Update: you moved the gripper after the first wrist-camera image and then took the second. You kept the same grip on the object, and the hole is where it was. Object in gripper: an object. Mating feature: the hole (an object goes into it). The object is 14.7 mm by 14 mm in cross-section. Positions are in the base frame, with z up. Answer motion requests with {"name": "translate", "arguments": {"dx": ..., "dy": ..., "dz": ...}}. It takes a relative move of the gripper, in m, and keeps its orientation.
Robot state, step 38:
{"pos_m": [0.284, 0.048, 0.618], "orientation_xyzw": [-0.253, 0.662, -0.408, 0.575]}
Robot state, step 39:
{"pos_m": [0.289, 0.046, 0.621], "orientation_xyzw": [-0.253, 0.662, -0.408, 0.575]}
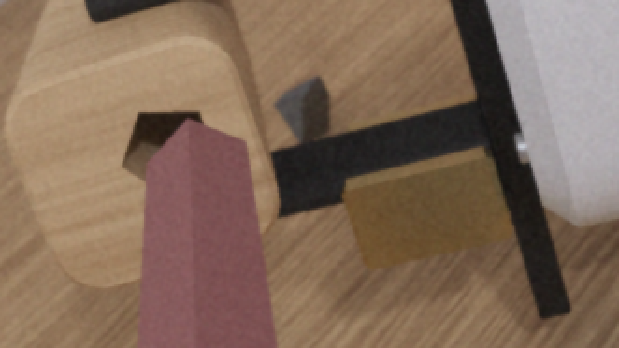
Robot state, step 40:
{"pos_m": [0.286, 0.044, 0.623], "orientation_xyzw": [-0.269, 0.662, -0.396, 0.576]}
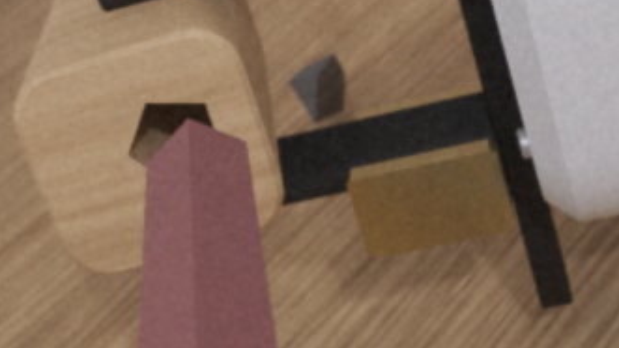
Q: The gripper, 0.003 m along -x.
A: {"name": "translate", "arguments": {"dx": -0.003, "dy": 0.000, "dz": 0.000}}

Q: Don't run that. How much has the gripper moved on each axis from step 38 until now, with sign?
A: [0.002, -0.004, 0.005]
